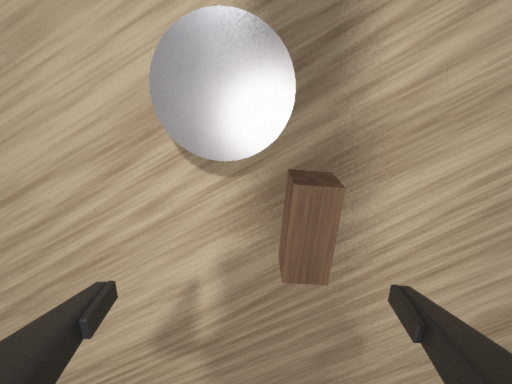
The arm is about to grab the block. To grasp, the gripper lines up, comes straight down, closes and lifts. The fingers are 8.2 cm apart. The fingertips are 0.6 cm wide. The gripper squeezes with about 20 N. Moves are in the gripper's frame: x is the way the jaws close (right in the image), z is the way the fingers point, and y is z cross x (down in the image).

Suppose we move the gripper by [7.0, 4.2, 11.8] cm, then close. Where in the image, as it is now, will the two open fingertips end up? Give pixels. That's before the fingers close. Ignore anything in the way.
[294, 232] and [407, 234]

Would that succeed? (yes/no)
no

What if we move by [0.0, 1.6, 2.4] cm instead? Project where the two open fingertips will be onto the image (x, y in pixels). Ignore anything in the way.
[149, 282] and [356, 285]

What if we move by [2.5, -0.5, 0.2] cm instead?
[200, 273] and [470, 276]
